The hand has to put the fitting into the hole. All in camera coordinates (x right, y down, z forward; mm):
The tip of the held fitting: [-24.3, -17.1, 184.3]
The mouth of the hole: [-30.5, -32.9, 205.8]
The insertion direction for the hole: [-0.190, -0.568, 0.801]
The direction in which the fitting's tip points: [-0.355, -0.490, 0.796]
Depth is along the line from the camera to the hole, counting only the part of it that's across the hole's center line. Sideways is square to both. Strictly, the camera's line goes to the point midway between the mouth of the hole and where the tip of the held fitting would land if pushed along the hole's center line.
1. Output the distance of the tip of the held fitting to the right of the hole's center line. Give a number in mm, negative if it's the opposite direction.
1.0
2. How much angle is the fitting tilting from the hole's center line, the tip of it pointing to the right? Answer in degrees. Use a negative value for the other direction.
-10
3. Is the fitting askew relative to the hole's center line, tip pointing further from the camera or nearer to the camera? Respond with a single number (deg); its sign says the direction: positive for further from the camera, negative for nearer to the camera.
3
